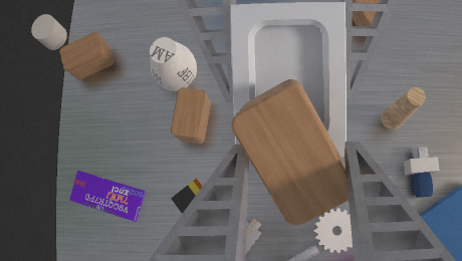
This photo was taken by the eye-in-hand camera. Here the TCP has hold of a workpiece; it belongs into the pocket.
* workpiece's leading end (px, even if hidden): (293, 138)
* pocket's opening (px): (289, 81)
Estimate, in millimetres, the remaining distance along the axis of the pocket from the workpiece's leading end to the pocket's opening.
Hard to tell when looking along the axis: about 0 to 18 mm. A look from the side would help.
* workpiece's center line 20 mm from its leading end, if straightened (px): (293, 150)
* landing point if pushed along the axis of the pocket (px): (293, 136)
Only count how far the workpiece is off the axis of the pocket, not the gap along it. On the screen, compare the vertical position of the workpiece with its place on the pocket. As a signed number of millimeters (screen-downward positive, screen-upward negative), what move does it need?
-21.9 mm
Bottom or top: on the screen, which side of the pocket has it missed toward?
bottom
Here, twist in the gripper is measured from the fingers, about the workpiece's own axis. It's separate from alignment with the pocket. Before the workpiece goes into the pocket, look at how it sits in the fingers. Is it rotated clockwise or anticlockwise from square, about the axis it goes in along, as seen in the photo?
It's rotated anticlockwise from square.
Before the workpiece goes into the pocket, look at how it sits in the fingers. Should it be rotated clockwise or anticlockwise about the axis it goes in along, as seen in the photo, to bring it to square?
It should be rotated clockwise.
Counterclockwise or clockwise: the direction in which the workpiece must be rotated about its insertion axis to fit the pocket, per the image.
clockwise
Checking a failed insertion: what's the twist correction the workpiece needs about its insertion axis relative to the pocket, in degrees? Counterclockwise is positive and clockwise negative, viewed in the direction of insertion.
-27.6°
